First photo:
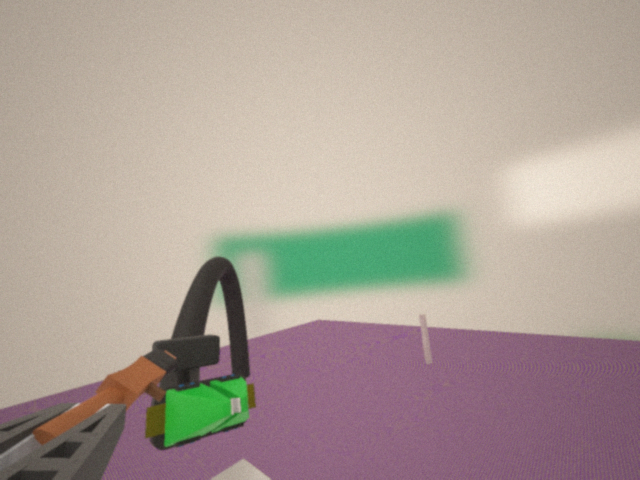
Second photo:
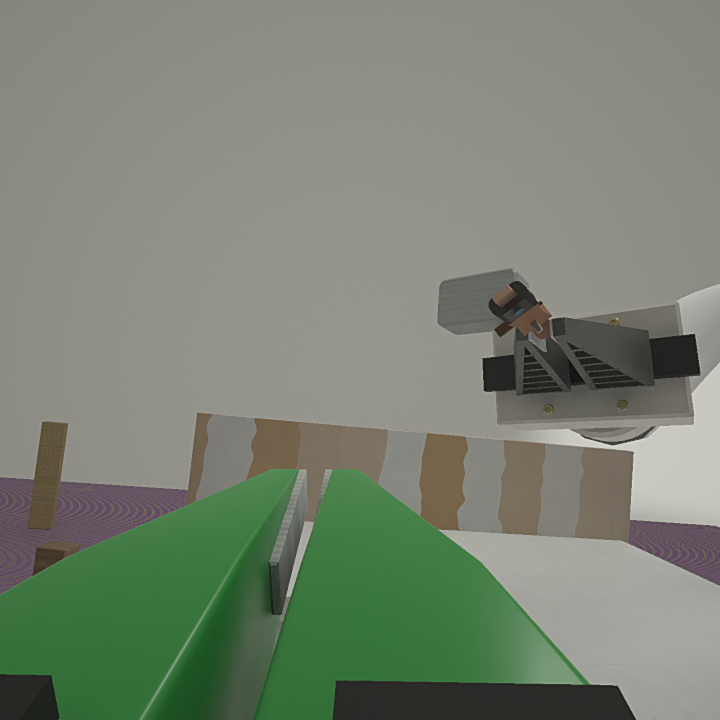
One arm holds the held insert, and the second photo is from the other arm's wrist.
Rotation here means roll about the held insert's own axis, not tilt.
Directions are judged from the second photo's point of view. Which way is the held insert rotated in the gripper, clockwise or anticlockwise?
Anticlockwise
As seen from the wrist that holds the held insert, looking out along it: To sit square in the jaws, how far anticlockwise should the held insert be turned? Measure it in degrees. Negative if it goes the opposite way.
30
